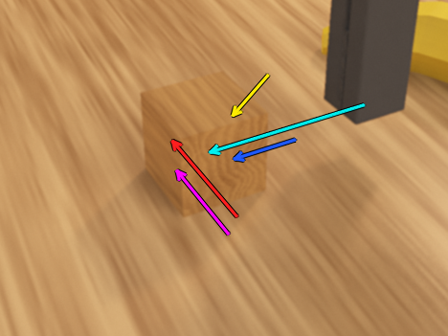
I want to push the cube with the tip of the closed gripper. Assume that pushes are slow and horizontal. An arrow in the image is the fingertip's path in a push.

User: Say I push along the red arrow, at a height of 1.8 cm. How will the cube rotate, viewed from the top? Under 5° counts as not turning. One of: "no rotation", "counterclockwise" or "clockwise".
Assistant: clockwise
